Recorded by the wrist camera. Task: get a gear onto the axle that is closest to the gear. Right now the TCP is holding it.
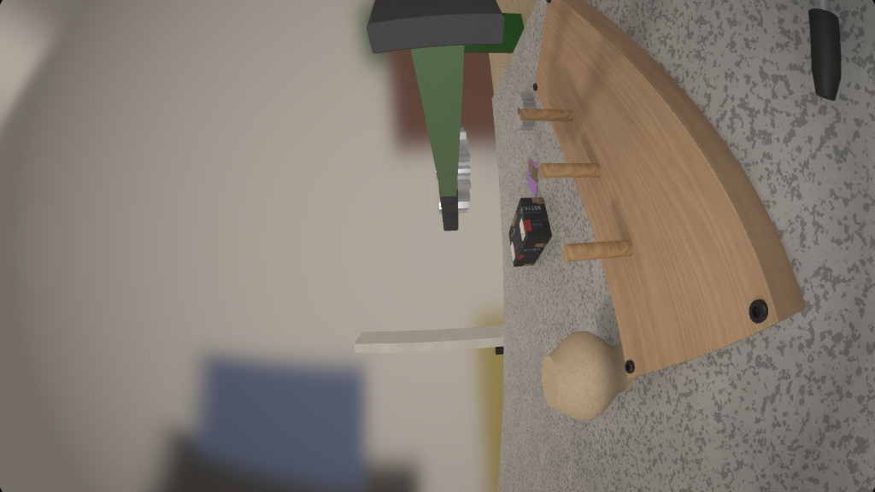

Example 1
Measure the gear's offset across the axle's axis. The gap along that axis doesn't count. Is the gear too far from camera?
Yes
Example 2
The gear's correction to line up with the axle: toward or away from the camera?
Toward
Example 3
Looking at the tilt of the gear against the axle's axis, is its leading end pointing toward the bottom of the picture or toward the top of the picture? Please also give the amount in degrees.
1 degree down
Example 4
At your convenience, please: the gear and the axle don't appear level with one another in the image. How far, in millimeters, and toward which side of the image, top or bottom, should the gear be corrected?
Toward the bottom, 1.8 mm
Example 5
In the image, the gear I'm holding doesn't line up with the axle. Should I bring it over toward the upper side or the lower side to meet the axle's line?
lower
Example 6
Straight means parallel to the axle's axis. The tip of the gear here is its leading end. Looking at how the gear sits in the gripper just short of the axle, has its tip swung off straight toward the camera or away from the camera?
Its tip has swung 4° away from the camera.
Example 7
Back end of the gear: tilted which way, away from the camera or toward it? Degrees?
Toward the camera, 4°
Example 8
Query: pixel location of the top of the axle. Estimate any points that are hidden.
(541, 170)
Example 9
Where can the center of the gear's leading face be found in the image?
(463, 169)
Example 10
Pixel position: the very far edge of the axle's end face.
(539, 170)
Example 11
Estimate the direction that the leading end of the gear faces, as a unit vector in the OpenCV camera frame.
[1.00, -0.06, 0.05]
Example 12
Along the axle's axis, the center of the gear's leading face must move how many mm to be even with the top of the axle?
40.6 mm
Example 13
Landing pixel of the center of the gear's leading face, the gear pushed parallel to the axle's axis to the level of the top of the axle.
(538, 167)
